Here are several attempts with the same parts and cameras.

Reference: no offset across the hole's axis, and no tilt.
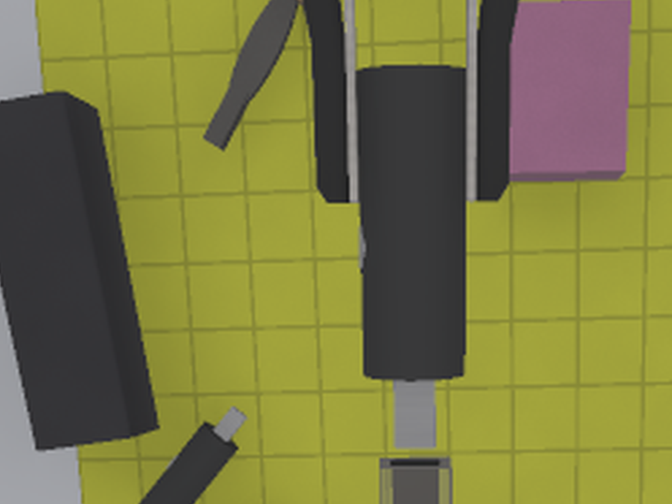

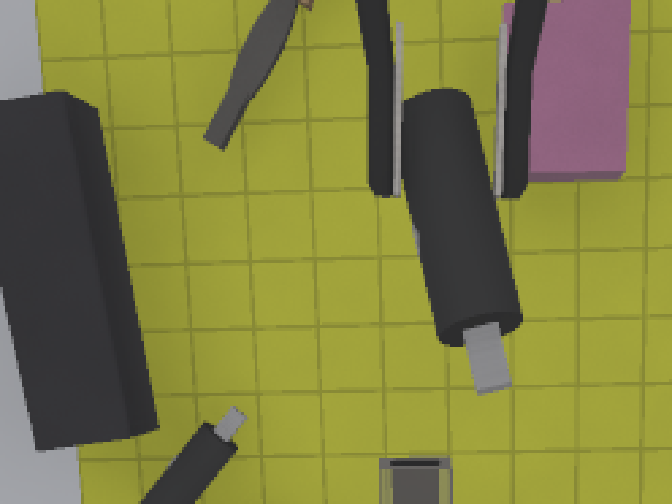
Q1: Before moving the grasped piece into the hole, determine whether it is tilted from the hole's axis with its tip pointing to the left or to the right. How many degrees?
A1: Right, 12°

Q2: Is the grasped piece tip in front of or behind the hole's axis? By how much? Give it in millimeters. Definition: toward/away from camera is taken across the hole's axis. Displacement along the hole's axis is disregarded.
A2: Behind, 22 mm

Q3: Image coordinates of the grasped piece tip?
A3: [494, 388]

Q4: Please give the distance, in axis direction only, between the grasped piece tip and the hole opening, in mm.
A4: 6 mm
